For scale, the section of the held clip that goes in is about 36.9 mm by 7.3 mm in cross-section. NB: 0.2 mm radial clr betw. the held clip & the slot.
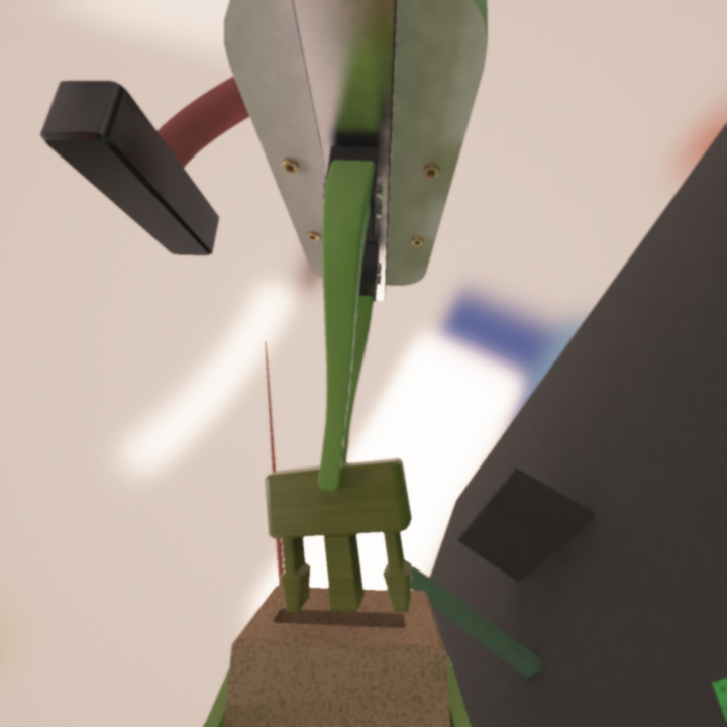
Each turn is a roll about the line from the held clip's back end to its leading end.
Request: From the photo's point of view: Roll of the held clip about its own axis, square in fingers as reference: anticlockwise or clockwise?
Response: clockwise

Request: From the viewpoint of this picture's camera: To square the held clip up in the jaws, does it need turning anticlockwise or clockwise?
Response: anticlockwise

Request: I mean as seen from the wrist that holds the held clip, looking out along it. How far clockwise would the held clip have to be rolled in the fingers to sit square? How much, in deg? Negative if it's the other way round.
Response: -13.1

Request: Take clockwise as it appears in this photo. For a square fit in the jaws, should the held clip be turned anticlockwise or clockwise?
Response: anticlockwise
